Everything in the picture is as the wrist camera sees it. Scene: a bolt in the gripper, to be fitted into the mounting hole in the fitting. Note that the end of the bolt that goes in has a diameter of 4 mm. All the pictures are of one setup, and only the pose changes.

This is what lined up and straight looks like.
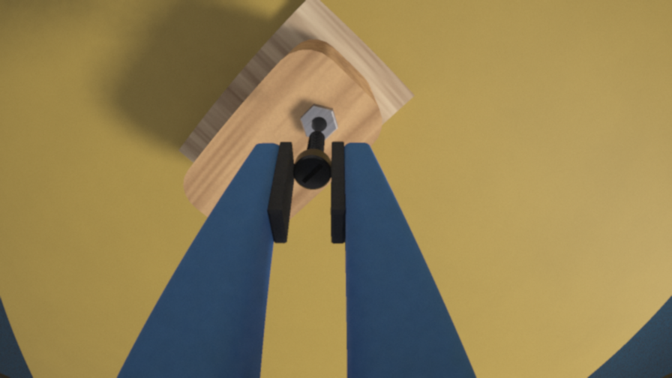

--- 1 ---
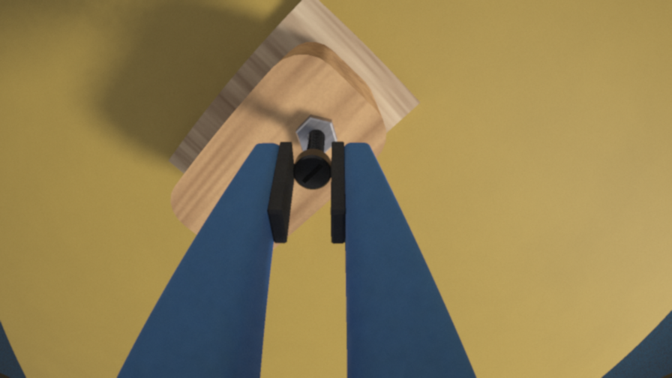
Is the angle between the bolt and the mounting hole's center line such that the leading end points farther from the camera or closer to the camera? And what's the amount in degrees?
0°
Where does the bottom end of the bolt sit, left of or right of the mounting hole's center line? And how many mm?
0.2 mm right
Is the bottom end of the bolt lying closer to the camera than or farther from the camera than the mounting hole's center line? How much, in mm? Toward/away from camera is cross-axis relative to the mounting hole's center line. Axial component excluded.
0.0 mm
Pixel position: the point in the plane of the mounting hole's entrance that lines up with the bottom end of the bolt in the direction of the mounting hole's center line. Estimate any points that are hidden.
[317, 137]

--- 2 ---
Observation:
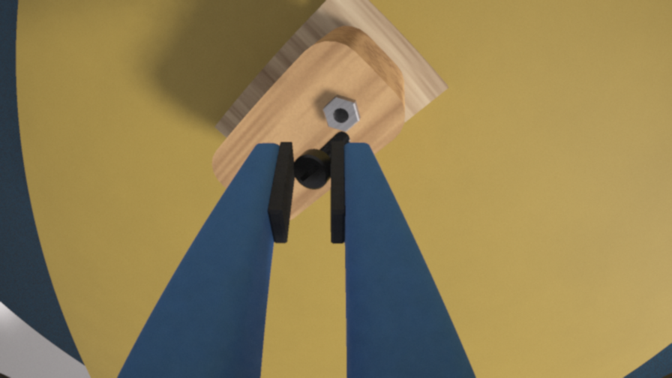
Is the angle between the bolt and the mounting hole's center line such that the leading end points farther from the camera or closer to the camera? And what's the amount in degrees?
0°
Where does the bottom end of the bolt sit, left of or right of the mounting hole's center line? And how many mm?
2.6 mm right
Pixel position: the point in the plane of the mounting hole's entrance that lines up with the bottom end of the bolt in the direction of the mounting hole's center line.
[349, 118]

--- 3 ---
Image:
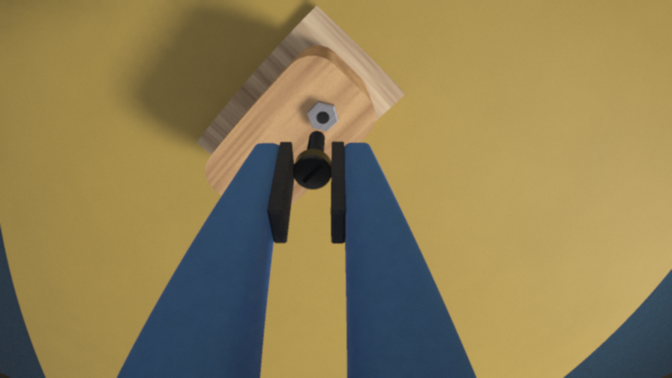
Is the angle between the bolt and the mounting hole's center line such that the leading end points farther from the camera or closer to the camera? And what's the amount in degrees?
0°
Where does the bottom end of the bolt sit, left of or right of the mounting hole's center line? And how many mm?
0.9 mm left
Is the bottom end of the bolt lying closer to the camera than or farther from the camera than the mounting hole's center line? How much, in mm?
4.0 mm closer
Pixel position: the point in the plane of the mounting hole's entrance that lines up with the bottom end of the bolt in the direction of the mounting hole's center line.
[321, 105]

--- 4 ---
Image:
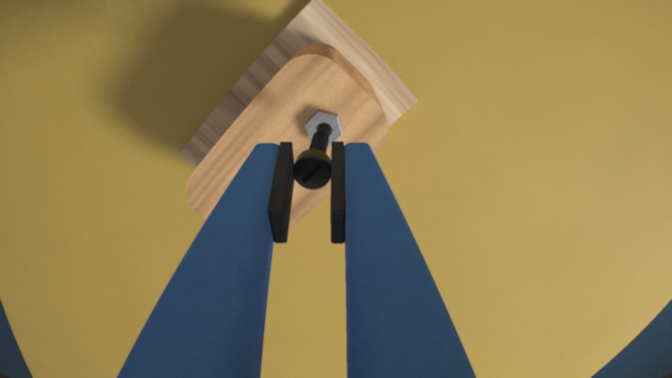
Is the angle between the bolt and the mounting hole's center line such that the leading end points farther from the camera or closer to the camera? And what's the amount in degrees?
1° closer
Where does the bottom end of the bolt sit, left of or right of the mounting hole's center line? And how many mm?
0.6 mm left
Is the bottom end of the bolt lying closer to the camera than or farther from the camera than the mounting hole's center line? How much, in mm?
1.1 mm closer
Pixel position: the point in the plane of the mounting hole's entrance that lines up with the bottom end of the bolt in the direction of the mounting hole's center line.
[322, 126]

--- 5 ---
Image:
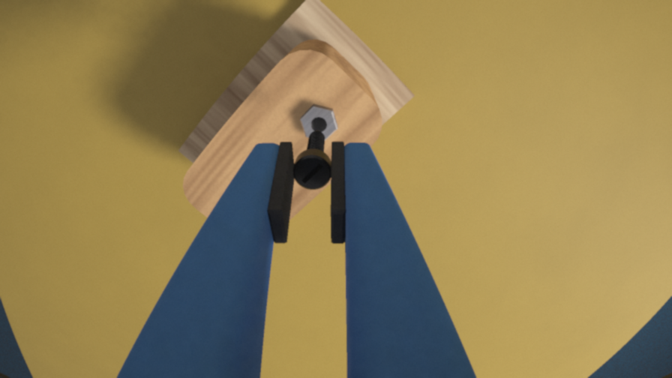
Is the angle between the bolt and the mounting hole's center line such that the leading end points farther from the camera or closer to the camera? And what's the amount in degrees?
0°
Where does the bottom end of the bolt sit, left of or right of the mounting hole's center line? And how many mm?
0.0 mm
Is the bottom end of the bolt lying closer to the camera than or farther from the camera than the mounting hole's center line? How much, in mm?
0.0 mm
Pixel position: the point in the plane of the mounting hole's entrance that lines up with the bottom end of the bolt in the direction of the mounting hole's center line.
[318, 124]

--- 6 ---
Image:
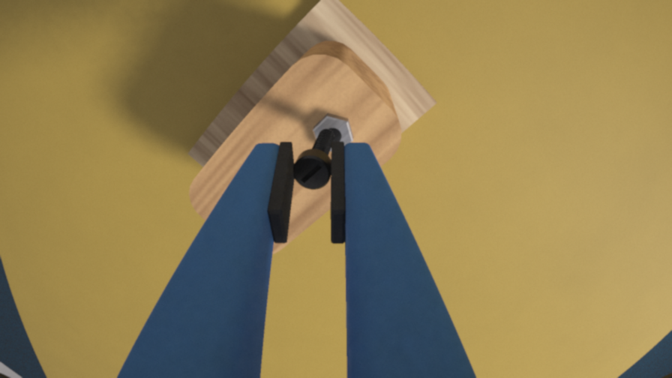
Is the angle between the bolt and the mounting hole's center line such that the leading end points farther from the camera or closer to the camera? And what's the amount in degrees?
2° closer
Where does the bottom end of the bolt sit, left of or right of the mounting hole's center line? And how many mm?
1.5 mm left
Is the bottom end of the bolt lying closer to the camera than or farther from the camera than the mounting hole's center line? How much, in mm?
0.7 mm closer
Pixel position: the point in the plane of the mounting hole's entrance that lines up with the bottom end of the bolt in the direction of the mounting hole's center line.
[327, 132]

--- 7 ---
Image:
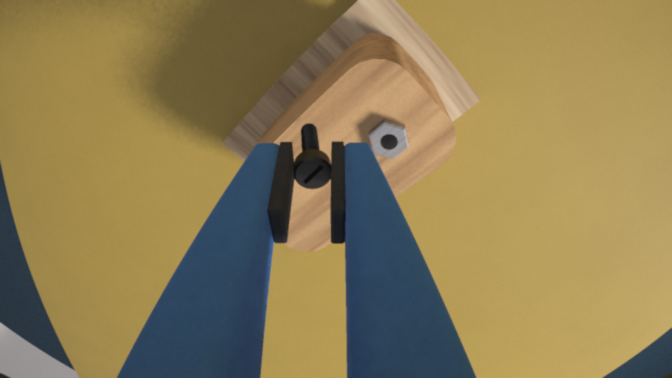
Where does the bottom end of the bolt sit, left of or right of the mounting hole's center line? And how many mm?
19.8 mm left
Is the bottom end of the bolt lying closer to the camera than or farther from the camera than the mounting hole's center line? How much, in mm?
0.9 mm closer
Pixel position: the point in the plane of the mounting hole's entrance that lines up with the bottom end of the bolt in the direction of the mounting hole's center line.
[309, 128]
